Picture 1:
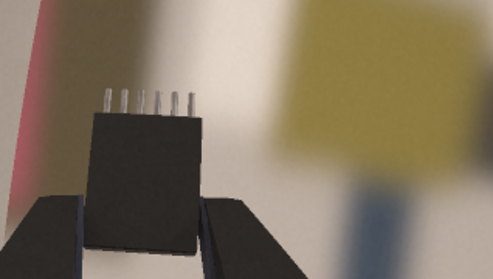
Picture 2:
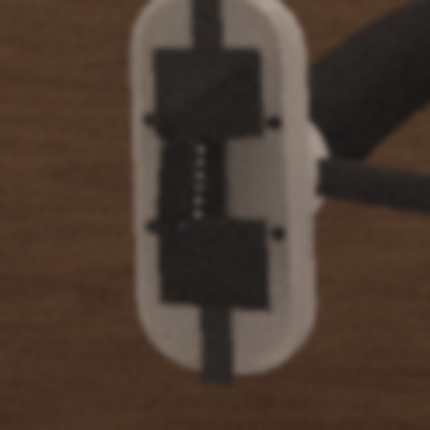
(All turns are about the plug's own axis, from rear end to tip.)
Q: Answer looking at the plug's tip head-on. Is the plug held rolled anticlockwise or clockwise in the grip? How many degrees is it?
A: clockwise, 6°
